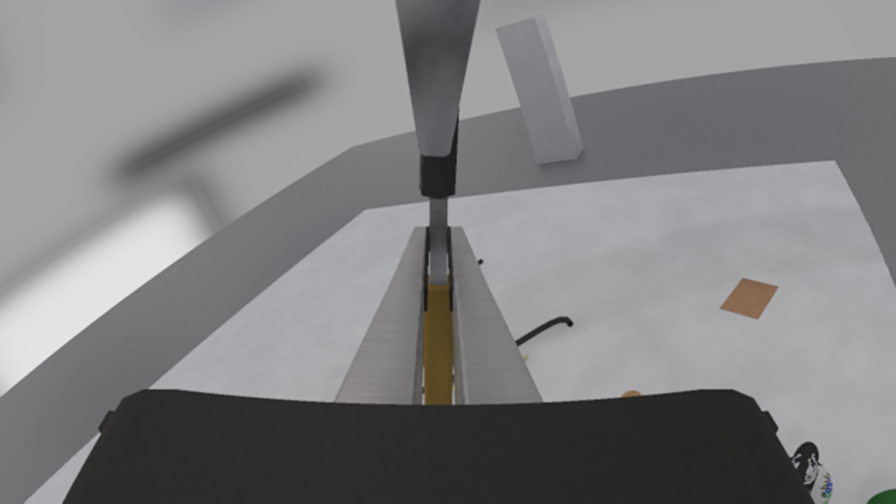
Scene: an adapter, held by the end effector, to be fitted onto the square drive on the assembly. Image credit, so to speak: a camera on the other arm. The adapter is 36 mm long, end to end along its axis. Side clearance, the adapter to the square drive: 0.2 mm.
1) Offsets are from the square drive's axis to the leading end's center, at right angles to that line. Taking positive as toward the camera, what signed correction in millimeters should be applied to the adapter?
+3 mm
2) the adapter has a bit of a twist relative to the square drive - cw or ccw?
cw
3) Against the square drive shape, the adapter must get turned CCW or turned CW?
CCW
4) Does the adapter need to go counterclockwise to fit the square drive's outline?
Yes
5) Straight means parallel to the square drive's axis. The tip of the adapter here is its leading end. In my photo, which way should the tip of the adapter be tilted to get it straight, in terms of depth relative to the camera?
Toward the camera
